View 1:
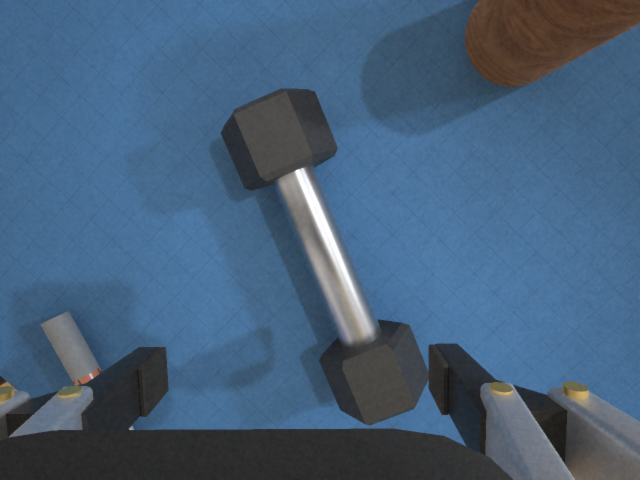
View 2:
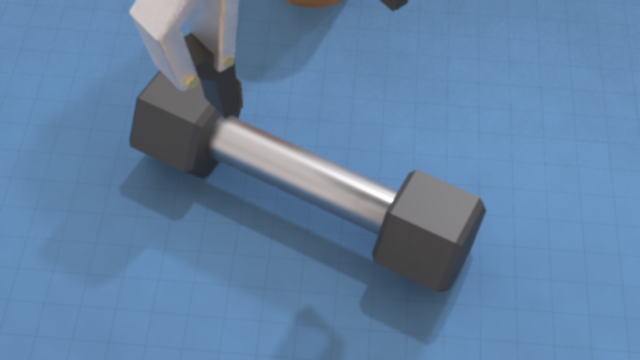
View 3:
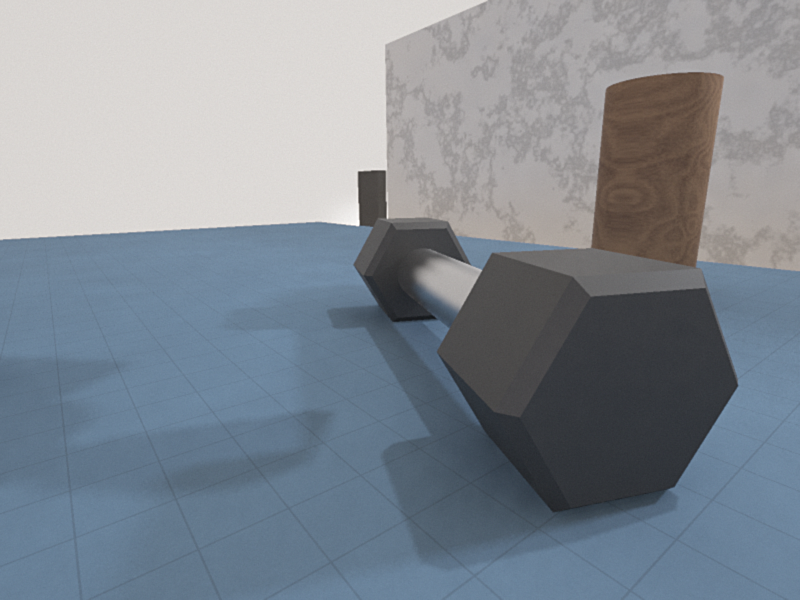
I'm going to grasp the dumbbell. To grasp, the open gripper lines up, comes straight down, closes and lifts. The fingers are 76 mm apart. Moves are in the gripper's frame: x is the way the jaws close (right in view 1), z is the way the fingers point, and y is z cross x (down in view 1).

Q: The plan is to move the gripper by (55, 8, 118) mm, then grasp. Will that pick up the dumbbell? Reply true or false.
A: false

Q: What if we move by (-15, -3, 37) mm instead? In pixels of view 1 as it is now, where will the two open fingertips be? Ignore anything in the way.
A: (166, 321) and (365, 318)

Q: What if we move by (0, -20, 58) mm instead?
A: (217, 267) and (396, 264)

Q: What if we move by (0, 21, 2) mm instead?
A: (174, 432) and (425, 431)

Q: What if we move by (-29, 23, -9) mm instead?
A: (59, 460) and (330, 459)
